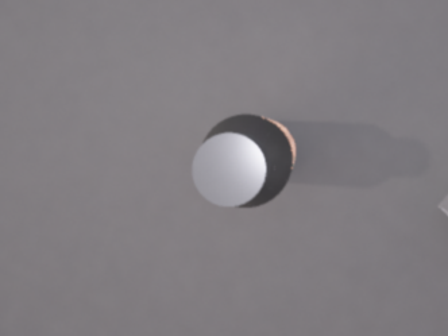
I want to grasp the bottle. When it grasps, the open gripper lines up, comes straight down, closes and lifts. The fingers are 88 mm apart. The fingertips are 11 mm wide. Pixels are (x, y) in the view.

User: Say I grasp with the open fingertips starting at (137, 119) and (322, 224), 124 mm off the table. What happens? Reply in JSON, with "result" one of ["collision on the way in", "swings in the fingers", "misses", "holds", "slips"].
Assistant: {"result": "holds"}
